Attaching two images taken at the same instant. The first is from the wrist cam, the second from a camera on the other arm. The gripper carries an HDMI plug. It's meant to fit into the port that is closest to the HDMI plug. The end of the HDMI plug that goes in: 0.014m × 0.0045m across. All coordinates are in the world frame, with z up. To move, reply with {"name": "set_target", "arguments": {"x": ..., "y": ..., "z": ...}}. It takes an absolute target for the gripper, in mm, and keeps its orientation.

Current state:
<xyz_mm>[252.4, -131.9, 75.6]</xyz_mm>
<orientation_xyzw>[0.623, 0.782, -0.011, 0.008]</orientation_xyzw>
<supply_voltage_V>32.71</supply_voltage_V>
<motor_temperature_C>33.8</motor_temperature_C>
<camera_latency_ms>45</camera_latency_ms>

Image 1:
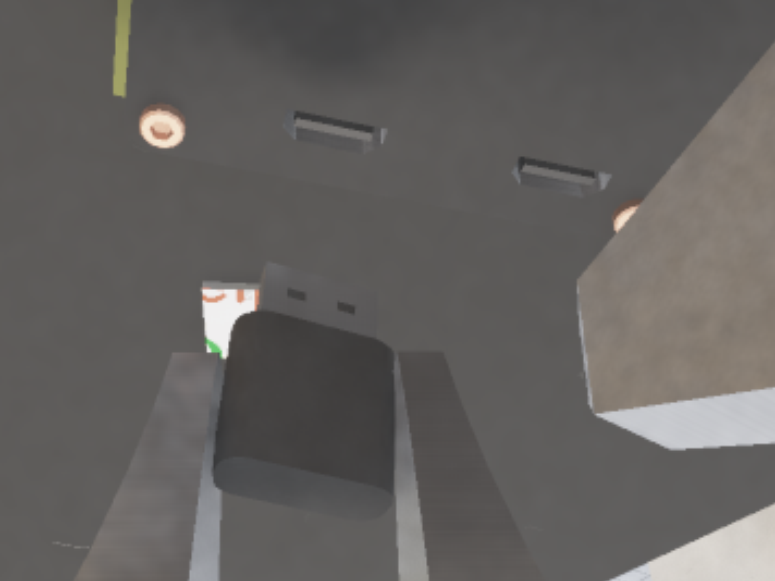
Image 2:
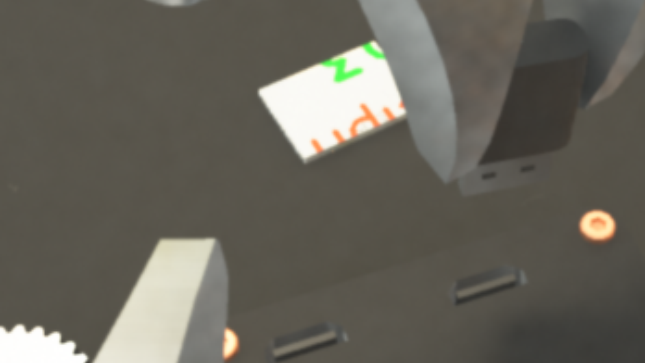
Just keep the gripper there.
{"name": "set_target", "arguments": {"x": 252.4, "y": -131.9, "z": 75.6}}

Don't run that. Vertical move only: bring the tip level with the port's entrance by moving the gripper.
{"name": "set_target", "arguments": {"x": 252.4, "y": -131.9, "z": 46.4}}
